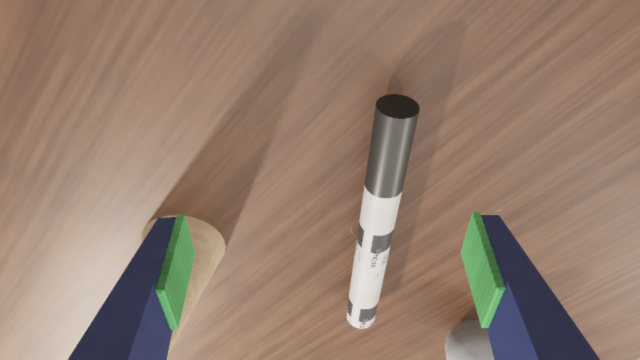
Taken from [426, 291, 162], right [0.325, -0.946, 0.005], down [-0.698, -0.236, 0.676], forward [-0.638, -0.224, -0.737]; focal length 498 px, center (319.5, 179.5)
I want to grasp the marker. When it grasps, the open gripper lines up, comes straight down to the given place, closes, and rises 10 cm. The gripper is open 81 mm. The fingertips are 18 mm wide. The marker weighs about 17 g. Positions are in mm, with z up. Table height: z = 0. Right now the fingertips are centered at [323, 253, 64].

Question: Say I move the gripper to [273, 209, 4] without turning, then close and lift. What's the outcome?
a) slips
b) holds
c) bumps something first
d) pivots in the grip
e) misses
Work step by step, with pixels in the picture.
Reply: Open fingertips: [291, 224] and [464, 222]
Their height above the table: 4 mm
Way in: clear.
The fingers overlap it by 12 mm from their tips.
Width at the pads: 16 mm
Once gripped, the pads press on it head-on.
Weight: about 17 g
Center of mass: [375, 231], 2 mm horizontally from the middle of where it's gripped
The pads can hold that.
Answer: b

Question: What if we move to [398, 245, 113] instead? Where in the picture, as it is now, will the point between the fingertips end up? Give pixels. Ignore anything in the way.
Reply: [584, 159]

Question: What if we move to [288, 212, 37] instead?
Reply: [394, 259]

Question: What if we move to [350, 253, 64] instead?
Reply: [363, 166]

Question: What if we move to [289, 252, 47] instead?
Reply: [296, 256]

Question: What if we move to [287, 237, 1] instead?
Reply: [332, 183]

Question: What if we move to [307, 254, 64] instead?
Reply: [306, 264]

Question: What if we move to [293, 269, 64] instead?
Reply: [249, 280]

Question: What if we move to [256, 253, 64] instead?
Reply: [269, 343]
